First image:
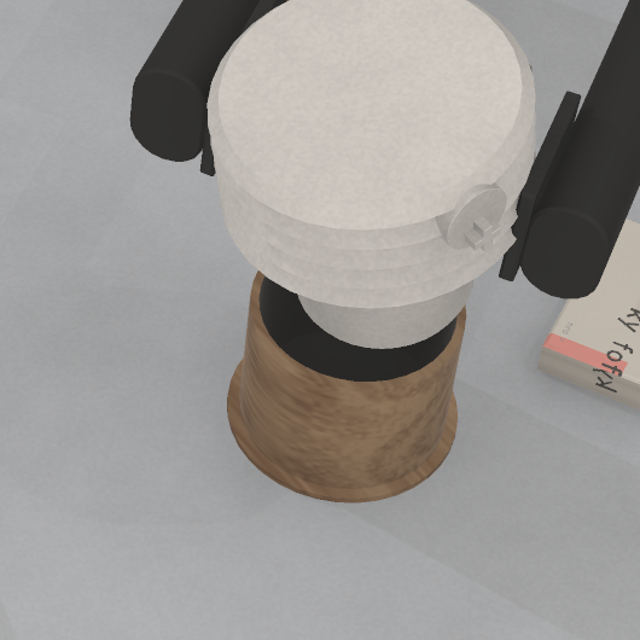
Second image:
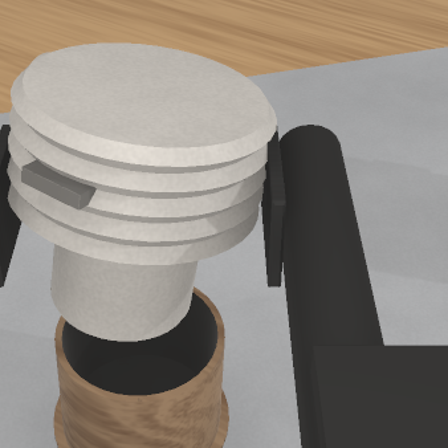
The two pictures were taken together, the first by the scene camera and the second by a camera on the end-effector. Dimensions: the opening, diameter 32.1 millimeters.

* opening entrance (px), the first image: [358, 305]
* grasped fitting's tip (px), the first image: [384, 279]
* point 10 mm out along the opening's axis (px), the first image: [364, 264]
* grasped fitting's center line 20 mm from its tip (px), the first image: [378, 201]
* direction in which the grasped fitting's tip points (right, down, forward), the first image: [0.15, 0.58, 0.80]
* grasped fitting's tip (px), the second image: [120, 297]
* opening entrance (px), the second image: [140, 332]
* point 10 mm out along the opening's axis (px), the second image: [139, 297]
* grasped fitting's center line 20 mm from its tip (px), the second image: [131, 213]
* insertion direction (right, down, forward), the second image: [-0.03, 0.83, 0.56]
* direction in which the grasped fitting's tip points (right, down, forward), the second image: [-0.15, 0.89, 0.44]
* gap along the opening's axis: 9.0 mm
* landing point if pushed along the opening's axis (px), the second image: [122, 328]
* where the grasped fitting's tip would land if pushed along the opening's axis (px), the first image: [378, 317]
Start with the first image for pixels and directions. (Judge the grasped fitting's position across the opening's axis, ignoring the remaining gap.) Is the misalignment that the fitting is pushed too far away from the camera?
No
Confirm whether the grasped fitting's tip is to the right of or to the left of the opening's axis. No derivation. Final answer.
right
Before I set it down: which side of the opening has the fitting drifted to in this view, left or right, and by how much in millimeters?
Right, 3.5 millimeters
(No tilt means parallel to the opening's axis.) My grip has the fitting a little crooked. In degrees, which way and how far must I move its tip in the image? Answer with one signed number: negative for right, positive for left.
8°
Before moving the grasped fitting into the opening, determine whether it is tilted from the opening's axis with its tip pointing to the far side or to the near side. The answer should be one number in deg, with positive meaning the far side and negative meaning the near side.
6
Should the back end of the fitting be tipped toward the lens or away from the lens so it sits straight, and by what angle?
Away from the lens, 6°
